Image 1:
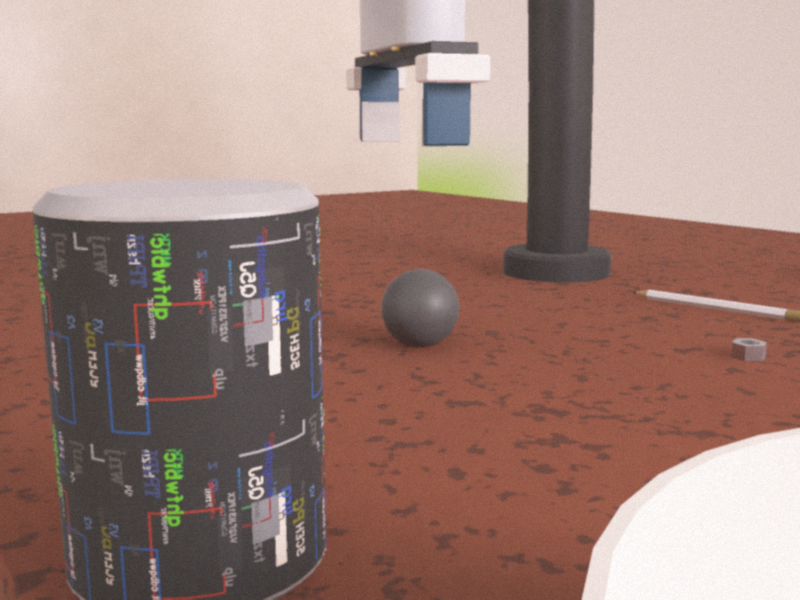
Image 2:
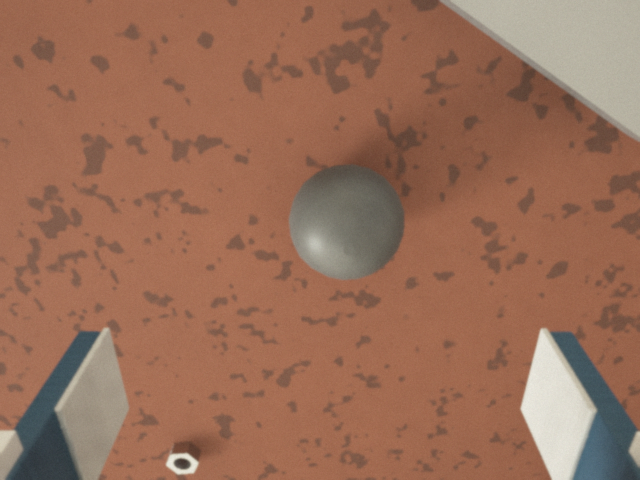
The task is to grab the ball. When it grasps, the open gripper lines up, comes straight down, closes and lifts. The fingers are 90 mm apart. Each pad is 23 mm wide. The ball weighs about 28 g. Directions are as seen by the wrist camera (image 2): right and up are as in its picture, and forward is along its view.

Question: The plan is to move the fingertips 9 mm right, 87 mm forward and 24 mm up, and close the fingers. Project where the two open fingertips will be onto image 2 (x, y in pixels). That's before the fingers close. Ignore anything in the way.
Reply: (231, 251) and (461, 251)

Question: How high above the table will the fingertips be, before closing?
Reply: 27 mm

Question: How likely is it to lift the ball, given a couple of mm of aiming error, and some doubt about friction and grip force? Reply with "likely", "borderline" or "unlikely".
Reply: likely
